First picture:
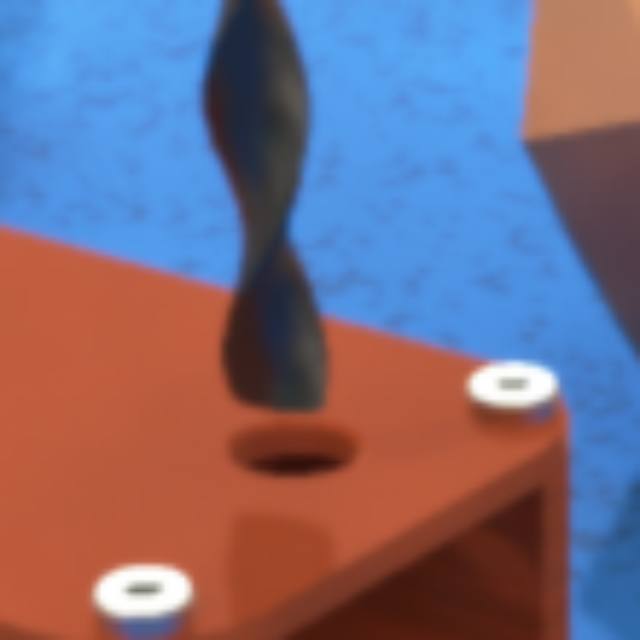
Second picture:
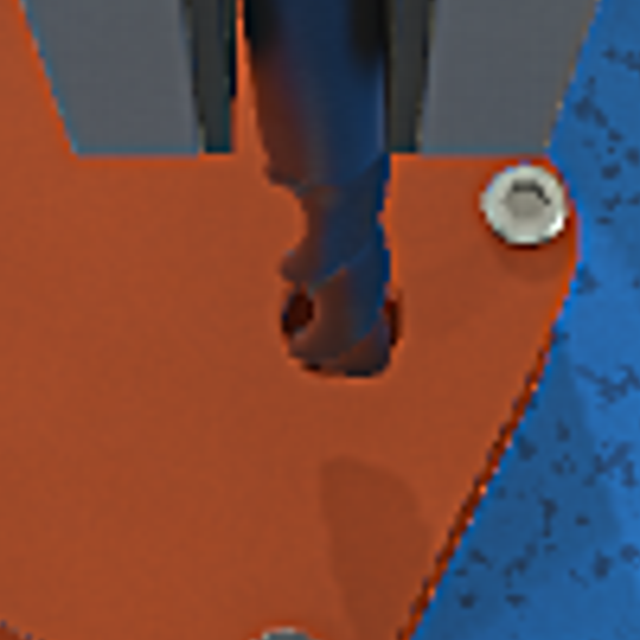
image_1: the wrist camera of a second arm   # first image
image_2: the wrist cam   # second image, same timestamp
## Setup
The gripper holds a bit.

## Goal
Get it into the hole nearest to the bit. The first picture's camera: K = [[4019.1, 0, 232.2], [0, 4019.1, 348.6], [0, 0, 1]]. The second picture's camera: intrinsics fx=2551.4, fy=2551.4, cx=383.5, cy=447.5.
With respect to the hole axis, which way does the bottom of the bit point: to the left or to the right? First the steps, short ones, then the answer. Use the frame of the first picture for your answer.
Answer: Bottom at x=277, y=401
20 mm back along its center line: x=255, y=107
If it were straight, that would be at x=266, y=106
The difference has a component of 10.9 px to the left
At about 16.09 px/mm, that's 10.9 / 16.09 = 0.7 mm
Its tail end leans asin(0.7 / 20) = 2° that way, so its bottom points to the right
Answer: Right
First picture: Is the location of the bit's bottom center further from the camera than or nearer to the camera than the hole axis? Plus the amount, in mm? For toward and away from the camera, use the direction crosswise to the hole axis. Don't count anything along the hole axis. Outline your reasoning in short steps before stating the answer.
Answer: The first picture: bottom at x=277, y=401, hole at x=295, y=447
The second picture: bottom at x=340, y=352, hole at x=341, y=319
Let g be the gap along the axis, d the offset away from the first picture's camera, and s the offset to the right in the first picture
s ≈ -1.1 mm
In the first picture it looks 3.0 mm out along the axis: 0.91 g + 0.41 d = 3.0
In the second picture it looks -2.2 mm out along the axis: 0.3 g + 0.92 d + 0.26 s = -2.2
Solving: g = 5.0 mm, d = -3.7 mm
Answer: Nearer, 3.7 mm
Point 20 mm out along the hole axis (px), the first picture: x=285, y=160
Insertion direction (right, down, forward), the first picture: [0.04, 0.92, 0.39]
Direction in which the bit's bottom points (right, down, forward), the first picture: [0.07, 0.92, 0.39]
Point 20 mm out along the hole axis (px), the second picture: x=345, y=224
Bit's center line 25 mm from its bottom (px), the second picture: x=331, y=233
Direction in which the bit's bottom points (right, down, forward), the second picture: [0.00, 0.24, 0.97]
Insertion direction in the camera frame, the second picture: [-0.03, 0.25, 0.97]
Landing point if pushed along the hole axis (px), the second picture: x=339, y=372
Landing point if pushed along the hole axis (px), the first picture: x=280, y=471
